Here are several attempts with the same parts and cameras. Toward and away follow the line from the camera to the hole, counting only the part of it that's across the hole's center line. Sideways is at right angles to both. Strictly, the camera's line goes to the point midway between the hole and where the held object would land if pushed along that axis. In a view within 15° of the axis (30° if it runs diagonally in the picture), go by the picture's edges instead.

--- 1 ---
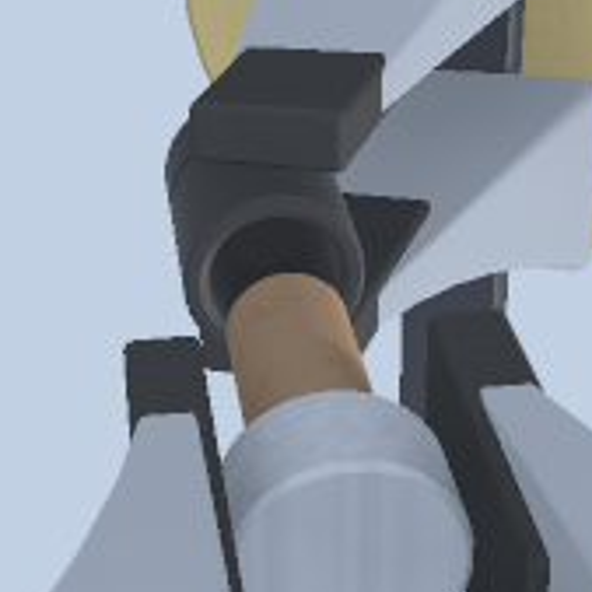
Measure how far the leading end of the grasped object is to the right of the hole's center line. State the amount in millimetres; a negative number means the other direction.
0.0
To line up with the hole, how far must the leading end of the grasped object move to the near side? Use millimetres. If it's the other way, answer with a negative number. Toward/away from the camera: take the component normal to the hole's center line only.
0.0
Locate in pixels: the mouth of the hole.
(274, 281)

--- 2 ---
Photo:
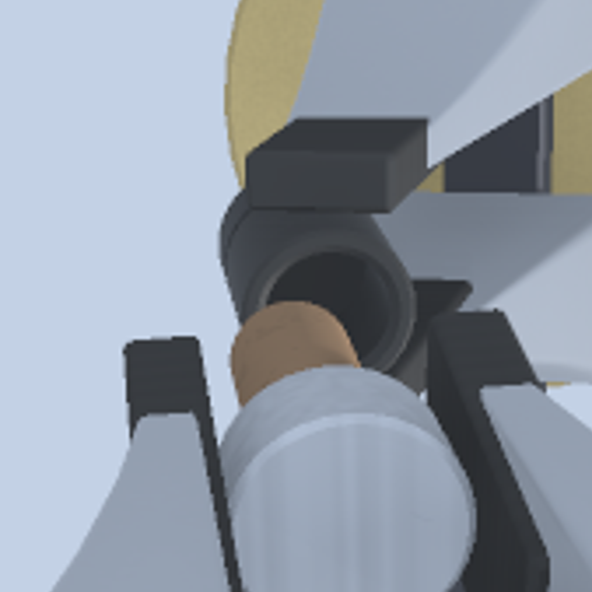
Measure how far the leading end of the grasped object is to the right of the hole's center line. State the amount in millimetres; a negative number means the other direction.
-4.0
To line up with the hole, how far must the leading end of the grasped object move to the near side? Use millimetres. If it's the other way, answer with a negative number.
-2.5
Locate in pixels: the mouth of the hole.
(328, 315)

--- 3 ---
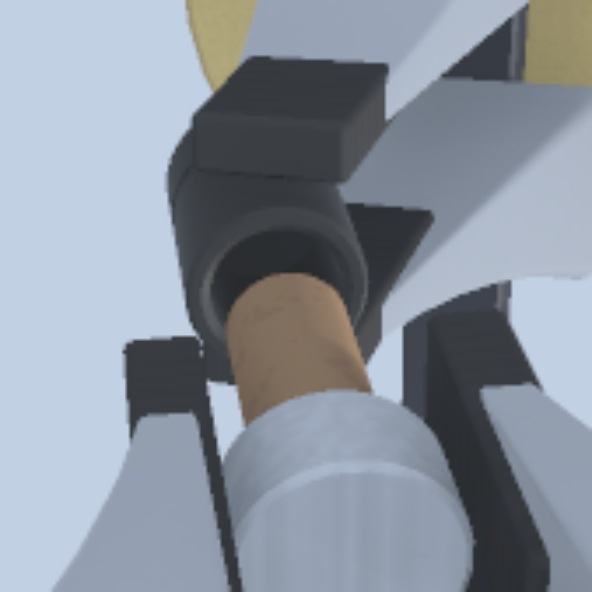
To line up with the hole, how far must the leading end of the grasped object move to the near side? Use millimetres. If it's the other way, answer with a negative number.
-0.3
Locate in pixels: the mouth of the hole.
(277, 293)

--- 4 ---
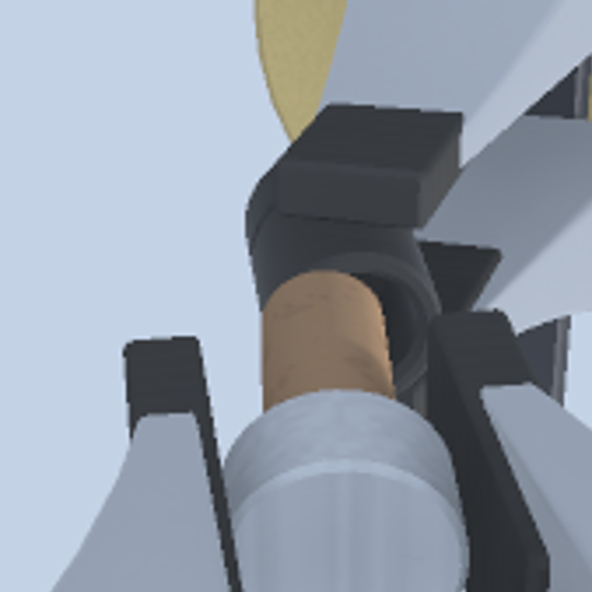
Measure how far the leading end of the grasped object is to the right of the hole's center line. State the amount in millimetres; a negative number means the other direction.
-2.2
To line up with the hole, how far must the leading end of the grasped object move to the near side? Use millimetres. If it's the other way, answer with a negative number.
-7.0
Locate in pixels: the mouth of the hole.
(354, 334)

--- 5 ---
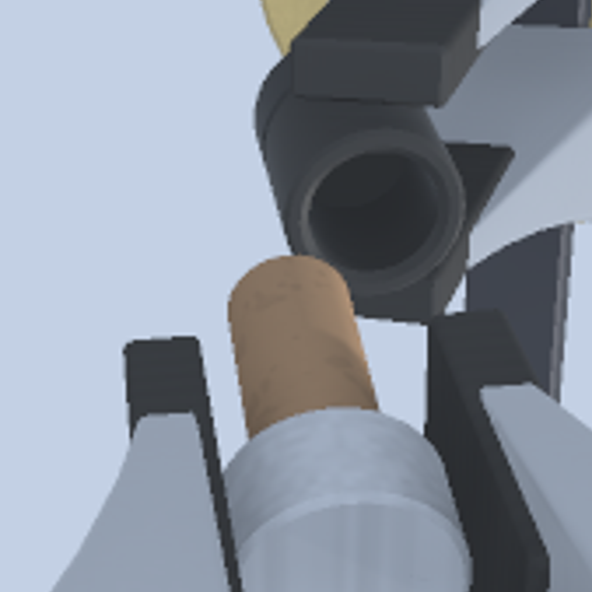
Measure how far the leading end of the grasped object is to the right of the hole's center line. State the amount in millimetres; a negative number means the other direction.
-8.2
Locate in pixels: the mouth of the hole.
(374, 216)
